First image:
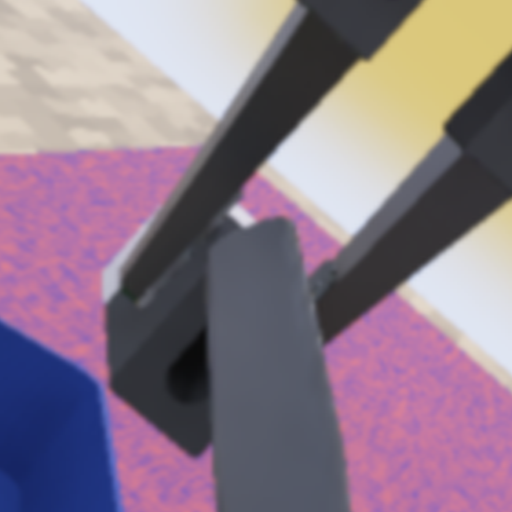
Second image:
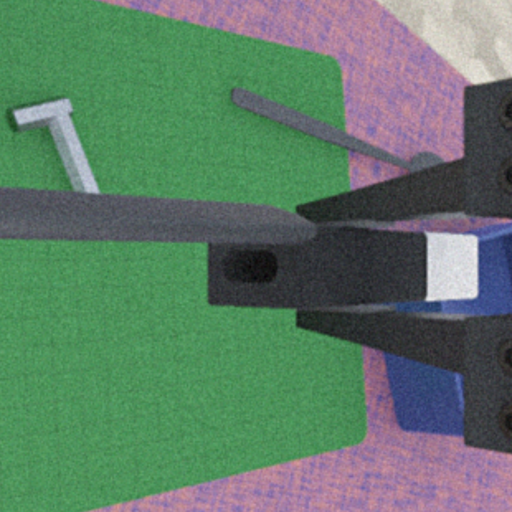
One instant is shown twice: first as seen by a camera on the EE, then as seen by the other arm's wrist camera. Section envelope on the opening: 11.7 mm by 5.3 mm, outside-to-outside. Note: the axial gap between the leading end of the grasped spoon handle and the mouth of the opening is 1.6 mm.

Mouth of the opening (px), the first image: (211, 356)
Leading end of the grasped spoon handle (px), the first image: (250, 234)
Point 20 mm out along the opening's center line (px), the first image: (225, 410)
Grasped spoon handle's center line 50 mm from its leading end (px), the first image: (271, 407)
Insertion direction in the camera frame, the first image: [-0.06, -0.26, 0.96]
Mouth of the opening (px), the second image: (249, 266)
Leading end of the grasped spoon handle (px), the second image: (303, 225)
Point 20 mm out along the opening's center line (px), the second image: (141, 266)
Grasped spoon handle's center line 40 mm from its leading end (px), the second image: (22, 212)
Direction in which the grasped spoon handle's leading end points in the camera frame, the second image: [0.70, -0.01, 0.72]
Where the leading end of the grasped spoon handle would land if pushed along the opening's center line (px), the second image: (310, 225)
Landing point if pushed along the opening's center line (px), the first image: (248, 231)
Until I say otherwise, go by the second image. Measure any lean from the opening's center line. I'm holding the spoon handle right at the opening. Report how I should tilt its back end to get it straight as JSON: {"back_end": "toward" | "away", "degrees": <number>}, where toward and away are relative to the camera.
{"back_end": "toward", "degrees": 5.4}
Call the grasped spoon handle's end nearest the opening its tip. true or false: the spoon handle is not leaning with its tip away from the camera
true
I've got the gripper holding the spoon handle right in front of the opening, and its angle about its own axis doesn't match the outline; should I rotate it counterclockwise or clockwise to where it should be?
Rotate it 24.1° counterclockwise.
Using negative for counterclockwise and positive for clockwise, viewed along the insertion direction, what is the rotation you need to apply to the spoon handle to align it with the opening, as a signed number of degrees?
-24.1°
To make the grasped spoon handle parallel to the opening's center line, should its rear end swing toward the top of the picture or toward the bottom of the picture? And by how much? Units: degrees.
Up, 0.7 degrees
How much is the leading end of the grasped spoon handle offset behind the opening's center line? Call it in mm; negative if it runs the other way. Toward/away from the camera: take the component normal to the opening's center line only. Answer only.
-12.0
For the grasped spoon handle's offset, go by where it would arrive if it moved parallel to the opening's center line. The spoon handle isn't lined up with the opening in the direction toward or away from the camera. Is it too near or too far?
Too near
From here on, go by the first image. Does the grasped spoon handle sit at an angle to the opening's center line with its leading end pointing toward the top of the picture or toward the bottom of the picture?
Up
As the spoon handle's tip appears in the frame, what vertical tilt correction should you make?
Tip tilted down
